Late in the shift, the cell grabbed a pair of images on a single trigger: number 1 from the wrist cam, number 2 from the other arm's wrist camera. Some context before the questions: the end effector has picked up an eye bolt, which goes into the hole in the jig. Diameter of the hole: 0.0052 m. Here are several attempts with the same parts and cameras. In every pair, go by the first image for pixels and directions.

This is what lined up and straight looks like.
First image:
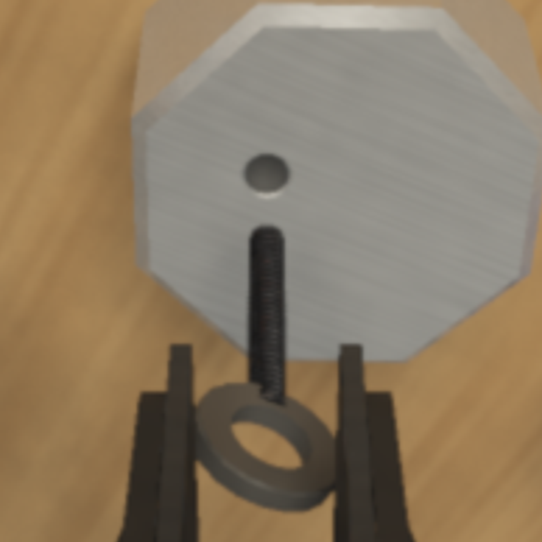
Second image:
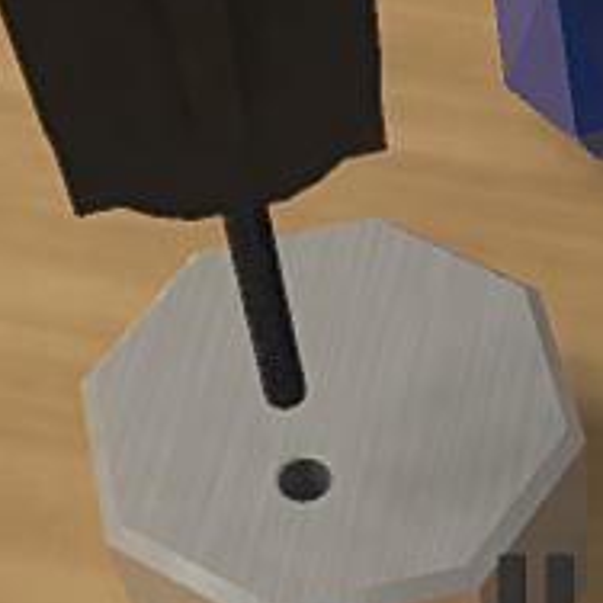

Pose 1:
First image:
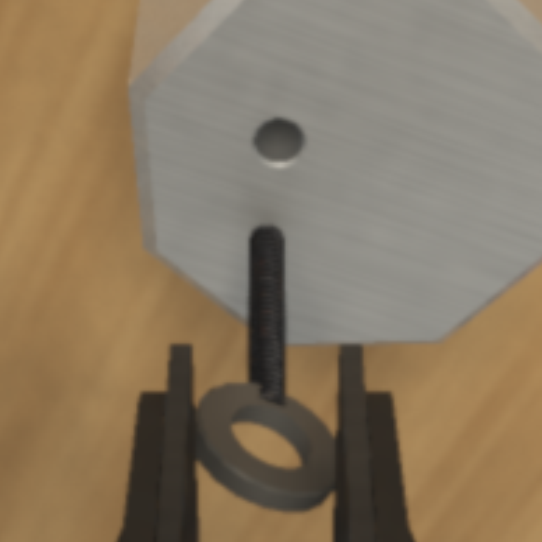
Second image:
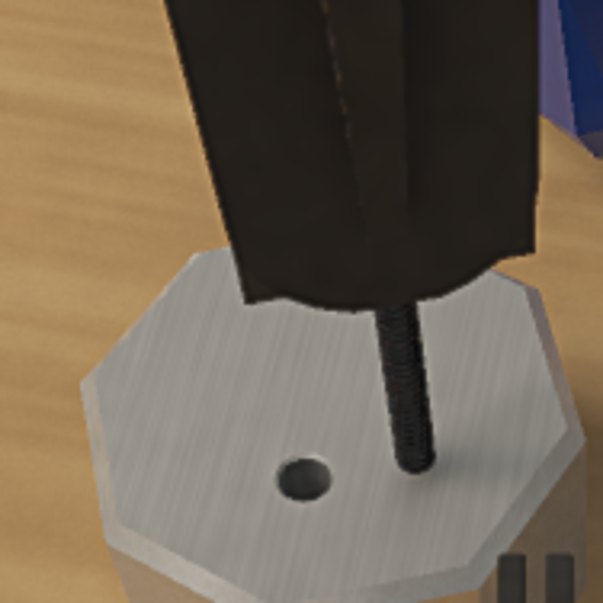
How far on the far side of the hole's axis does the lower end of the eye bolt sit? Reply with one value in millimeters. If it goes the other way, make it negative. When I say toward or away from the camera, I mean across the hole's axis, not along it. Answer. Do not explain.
11
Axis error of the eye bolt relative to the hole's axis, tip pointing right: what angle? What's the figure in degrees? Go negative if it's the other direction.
0
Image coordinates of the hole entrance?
[278, 142]
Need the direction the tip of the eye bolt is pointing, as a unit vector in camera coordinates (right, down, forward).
[0.00, -0.66, 0.75]

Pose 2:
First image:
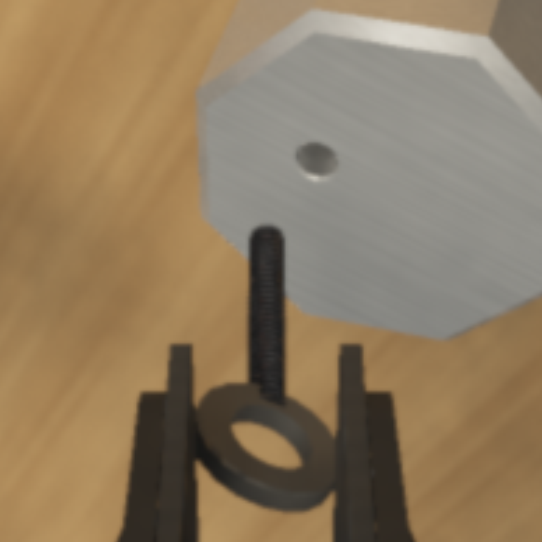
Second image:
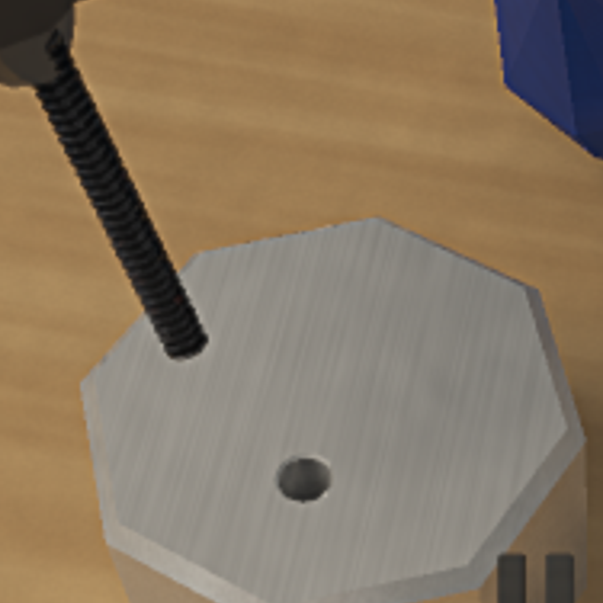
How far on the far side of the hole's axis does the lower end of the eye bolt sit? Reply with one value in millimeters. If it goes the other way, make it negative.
-7
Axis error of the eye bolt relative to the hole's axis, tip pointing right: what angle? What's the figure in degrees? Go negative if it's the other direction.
-12
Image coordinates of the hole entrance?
[316, 161]
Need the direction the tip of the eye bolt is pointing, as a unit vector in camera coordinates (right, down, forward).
[0.00, -0.66, 0.75]
